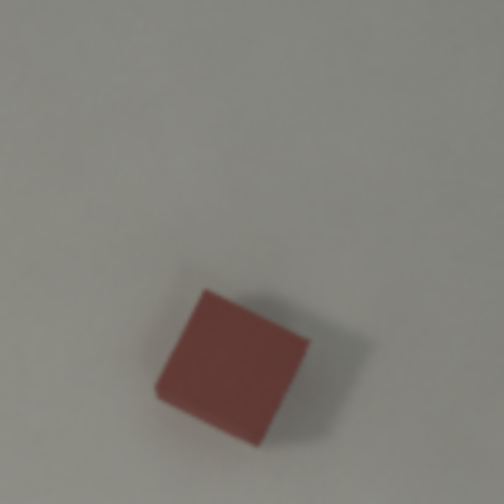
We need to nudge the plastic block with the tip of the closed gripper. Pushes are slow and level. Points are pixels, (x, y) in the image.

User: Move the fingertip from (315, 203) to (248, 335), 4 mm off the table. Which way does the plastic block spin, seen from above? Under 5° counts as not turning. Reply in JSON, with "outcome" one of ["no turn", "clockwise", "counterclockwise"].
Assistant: {"outcome": "no turn"}
